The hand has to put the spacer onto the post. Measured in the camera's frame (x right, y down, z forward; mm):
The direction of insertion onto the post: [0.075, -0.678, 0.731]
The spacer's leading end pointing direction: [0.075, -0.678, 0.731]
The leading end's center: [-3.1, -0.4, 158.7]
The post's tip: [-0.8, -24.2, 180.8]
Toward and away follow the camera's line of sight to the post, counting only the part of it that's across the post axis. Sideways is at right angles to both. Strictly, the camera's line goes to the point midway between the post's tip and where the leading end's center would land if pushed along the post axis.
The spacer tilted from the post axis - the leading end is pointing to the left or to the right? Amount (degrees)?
0°
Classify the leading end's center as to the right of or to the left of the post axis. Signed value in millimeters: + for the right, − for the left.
+0.4
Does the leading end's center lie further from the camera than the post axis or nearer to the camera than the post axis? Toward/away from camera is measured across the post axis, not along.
further
